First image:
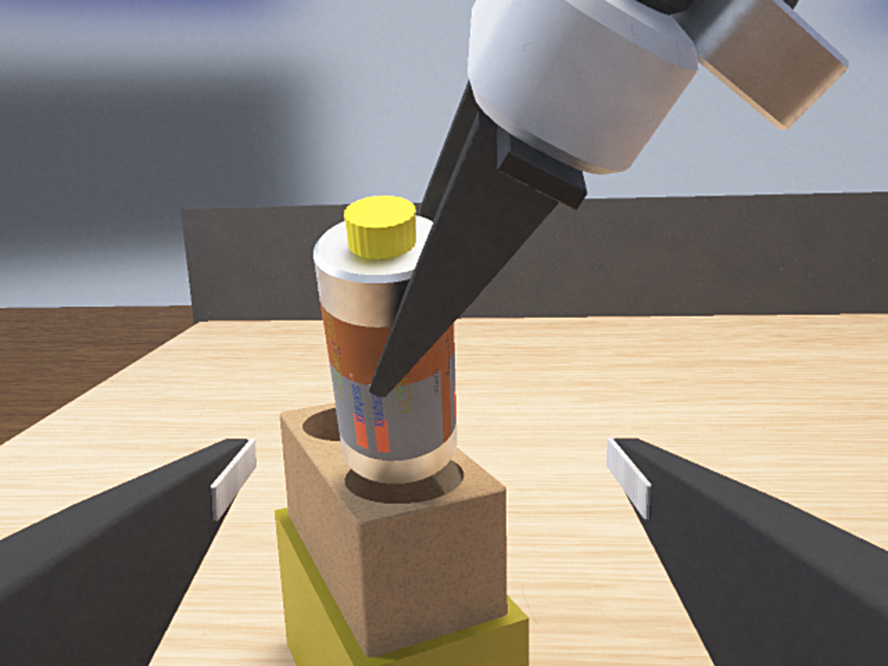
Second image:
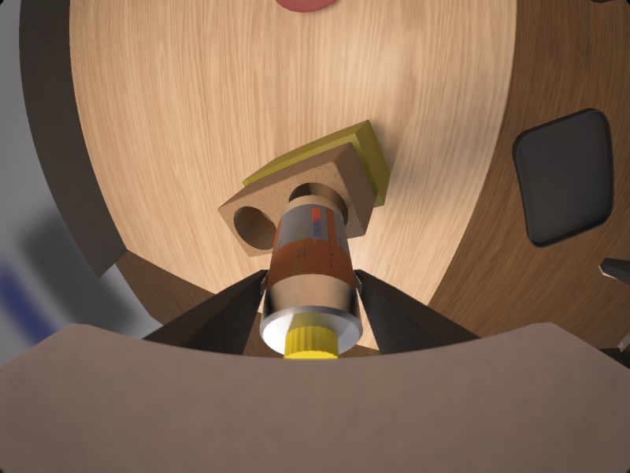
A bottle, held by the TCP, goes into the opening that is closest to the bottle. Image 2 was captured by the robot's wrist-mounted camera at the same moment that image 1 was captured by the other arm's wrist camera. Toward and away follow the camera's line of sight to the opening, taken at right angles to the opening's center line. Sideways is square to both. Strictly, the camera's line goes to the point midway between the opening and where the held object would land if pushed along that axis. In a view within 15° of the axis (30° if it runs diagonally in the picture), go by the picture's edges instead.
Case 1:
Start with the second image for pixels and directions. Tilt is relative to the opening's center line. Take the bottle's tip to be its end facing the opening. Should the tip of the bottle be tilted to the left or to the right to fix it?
The tip should be tilted to the right.
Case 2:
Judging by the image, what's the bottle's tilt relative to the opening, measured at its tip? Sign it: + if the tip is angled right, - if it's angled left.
-17.8°
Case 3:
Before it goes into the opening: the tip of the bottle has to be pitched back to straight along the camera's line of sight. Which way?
Toward the lens
